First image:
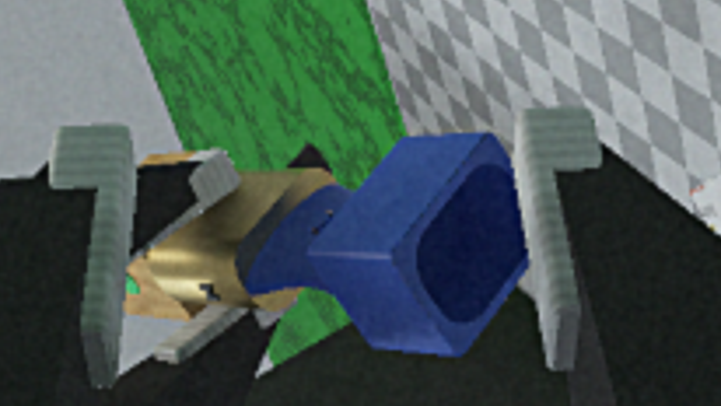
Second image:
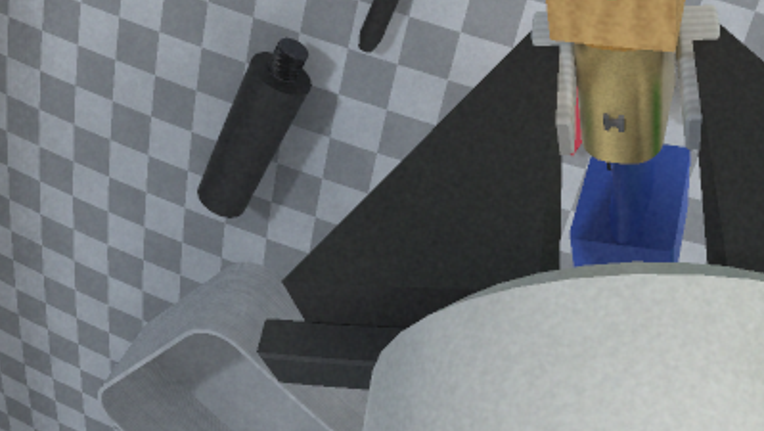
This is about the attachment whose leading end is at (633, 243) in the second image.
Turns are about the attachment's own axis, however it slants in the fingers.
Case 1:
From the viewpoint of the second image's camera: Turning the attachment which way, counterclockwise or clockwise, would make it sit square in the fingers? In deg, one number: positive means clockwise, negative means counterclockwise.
-11

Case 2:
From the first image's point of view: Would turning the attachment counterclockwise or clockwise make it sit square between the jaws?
Clockwise

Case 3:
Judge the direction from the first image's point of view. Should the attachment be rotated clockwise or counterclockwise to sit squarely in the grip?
Clockwise
